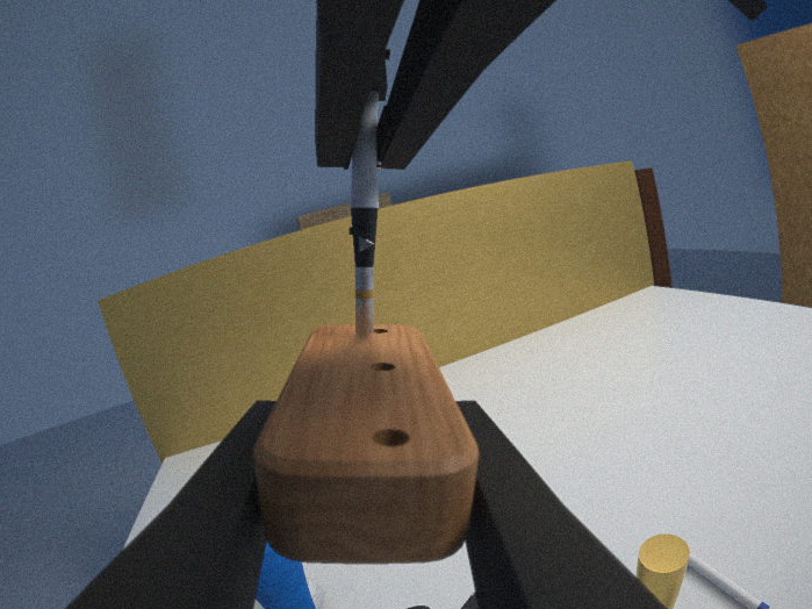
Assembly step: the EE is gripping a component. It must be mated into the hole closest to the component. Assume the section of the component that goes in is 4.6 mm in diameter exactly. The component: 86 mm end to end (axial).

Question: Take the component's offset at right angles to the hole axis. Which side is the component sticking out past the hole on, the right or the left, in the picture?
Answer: left

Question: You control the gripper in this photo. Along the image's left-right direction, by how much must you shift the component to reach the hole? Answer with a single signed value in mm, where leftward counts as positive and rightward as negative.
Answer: -3.7 mm

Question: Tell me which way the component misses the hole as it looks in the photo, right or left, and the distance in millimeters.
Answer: Left, 3.7 millimeters

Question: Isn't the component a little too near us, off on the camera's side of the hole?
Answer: Yes

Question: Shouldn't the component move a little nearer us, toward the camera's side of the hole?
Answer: No
